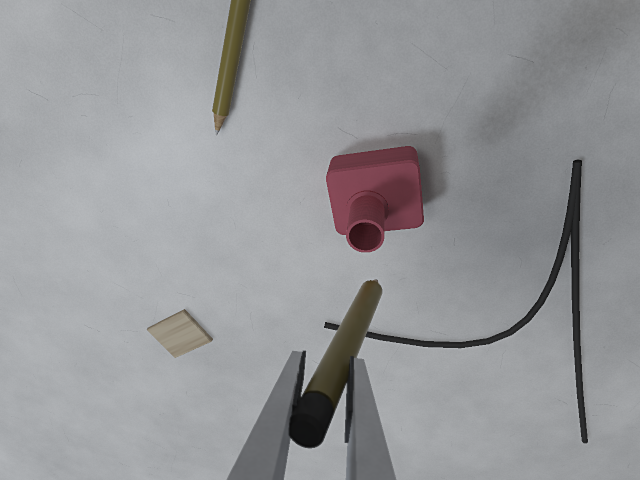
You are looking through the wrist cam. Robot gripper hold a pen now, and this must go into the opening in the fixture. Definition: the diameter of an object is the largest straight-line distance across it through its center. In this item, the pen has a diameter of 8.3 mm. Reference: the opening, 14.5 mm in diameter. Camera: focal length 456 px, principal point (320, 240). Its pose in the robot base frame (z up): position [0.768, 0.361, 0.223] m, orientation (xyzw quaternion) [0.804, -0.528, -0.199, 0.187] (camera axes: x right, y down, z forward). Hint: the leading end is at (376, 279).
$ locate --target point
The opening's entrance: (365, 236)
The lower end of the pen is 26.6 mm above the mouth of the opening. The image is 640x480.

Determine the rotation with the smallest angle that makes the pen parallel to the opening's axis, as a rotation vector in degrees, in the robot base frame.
[14, -11, 0]

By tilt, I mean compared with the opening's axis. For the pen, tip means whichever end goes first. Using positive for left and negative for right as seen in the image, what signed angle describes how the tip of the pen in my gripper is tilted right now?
-9°

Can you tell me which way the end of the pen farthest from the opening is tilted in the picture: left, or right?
Left

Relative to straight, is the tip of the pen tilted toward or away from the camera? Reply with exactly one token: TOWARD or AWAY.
AWAY

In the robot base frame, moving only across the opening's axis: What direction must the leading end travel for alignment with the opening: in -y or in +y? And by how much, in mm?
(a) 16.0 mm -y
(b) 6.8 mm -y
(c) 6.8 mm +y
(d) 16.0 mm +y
c

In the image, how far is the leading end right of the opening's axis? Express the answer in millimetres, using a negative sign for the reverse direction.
5.7

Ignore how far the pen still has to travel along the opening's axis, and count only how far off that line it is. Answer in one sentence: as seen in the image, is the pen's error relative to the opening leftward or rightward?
Its error is rightward.

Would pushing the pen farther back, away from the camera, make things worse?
Yes

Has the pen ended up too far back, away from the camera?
Yes

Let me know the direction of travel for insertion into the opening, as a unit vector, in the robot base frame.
[0.00, 0.00, -1.00]

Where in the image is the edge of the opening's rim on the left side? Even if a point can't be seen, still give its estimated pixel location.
(348, 235)

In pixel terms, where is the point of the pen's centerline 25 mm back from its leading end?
(365, 303)

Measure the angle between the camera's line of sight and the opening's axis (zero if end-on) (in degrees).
30

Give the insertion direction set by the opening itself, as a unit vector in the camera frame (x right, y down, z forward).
[0.12, -0.51, 0.85]

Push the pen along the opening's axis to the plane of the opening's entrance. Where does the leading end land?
(377, 245)

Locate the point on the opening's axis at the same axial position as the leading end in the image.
(362, 270)
